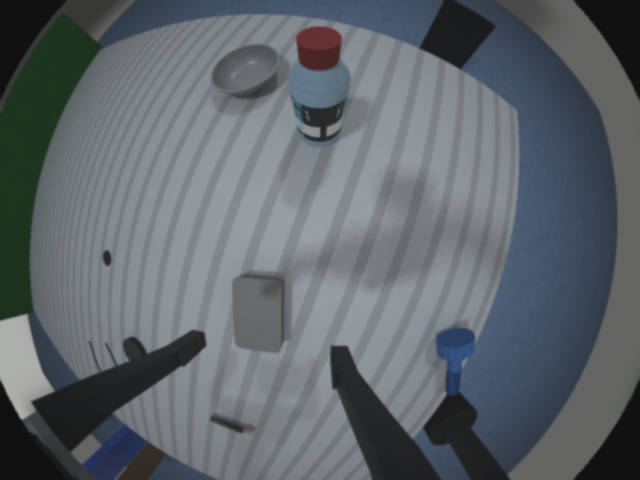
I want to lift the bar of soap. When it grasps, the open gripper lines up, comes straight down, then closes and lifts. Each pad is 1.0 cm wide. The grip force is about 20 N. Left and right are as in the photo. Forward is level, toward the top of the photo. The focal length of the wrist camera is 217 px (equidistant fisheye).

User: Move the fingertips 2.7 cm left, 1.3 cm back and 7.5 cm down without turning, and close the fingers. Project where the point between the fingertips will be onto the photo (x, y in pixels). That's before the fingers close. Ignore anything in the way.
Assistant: (256, 321)

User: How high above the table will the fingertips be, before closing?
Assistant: 2.8 cm

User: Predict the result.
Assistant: The fingers miss it, and close on air.

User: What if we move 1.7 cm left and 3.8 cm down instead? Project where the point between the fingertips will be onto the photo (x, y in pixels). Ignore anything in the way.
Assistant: (255, 323)

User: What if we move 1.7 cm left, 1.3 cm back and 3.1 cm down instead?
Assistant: (253, 342)

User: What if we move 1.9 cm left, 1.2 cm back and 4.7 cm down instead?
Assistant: (256, 332)
